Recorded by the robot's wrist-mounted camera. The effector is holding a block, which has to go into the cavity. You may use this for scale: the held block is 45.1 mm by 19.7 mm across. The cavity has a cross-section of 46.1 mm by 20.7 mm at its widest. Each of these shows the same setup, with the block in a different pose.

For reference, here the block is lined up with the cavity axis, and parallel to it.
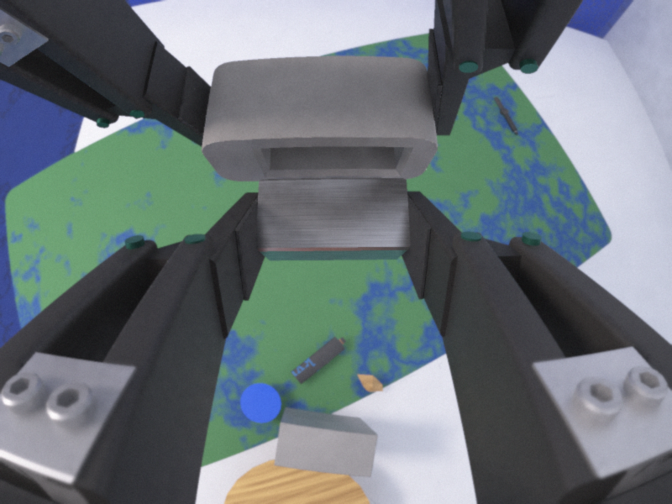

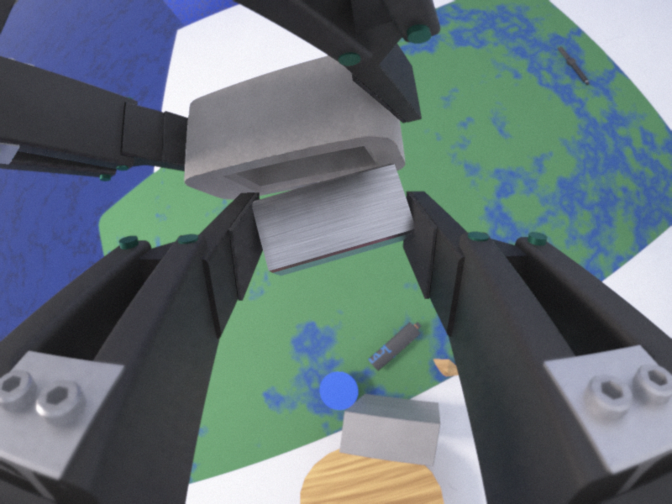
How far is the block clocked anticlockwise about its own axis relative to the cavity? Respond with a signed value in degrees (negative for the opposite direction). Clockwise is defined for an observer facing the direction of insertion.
-19
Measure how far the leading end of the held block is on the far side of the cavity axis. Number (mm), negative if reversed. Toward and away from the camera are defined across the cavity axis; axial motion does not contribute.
-3
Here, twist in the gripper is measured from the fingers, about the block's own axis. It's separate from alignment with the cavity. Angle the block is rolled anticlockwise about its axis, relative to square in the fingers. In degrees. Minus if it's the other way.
0
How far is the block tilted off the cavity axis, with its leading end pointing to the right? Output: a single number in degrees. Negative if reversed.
-12
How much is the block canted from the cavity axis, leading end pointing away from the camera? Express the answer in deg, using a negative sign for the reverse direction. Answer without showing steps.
-1
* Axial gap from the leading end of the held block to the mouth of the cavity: 7 mm

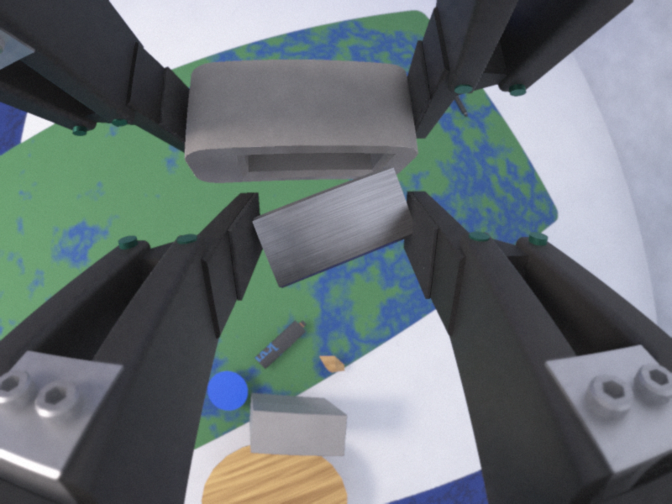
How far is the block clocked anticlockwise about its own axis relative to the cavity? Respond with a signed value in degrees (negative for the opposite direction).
+5
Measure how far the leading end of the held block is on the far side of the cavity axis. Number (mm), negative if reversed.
-5
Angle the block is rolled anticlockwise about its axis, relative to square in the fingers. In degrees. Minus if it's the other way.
-7
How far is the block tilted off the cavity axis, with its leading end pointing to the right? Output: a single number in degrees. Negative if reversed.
-18
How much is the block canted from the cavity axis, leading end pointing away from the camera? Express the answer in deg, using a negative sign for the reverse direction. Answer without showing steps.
-12
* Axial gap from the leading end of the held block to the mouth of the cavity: 11 mm

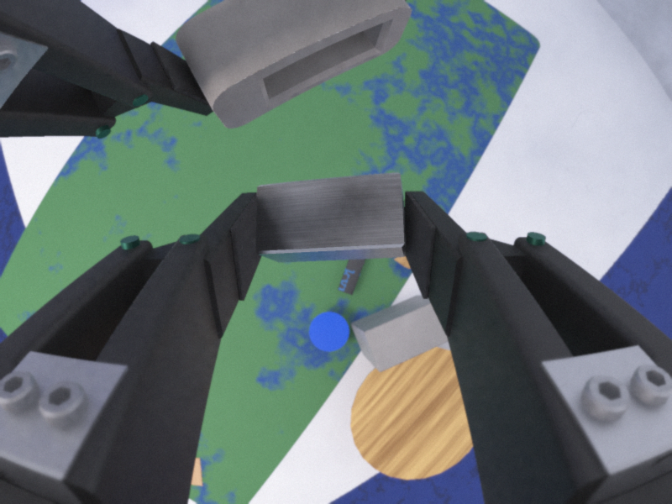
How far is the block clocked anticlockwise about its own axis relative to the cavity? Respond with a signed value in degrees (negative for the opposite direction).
+13
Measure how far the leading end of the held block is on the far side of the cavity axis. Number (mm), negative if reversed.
-3
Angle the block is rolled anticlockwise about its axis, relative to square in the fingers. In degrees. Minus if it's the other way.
+13
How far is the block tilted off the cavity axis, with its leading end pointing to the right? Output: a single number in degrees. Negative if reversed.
+27
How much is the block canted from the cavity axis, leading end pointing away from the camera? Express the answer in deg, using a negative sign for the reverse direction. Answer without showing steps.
+19
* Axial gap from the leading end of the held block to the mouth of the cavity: 40 mm
